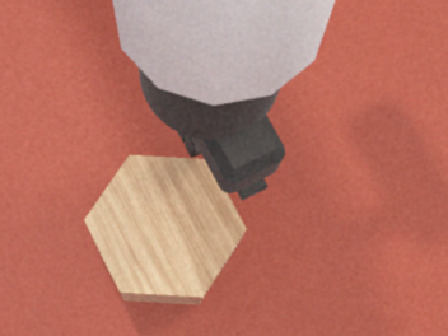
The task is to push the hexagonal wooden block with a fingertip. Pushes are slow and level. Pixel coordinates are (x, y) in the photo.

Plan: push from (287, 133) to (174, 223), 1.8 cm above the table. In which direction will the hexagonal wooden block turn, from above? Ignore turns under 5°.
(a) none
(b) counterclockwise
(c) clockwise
a
